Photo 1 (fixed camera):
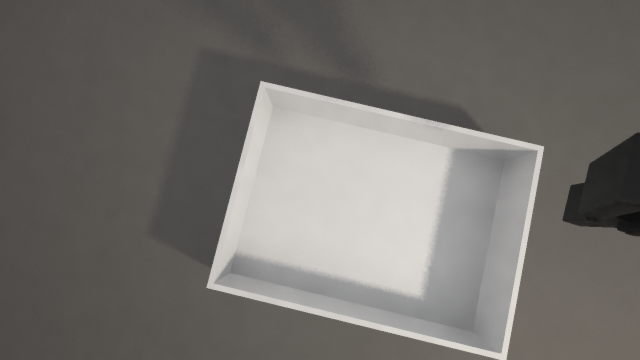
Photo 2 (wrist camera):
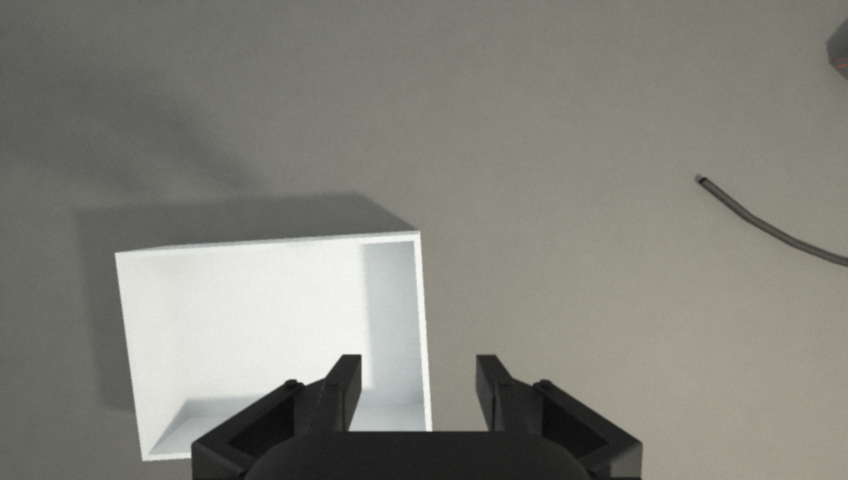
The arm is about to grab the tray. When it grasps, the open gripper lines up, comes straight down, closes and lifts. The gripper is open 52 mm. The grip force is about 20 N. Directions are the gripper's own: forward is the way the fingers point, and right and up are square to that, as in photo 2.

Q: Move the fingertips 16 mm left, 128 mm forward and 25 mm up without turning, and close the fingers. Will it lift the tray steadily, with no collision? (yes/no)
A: yes

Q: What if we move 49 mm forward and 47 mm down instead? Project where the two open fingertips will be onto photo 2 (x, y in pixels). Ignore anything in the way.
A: (375, 411) and (461, 411)
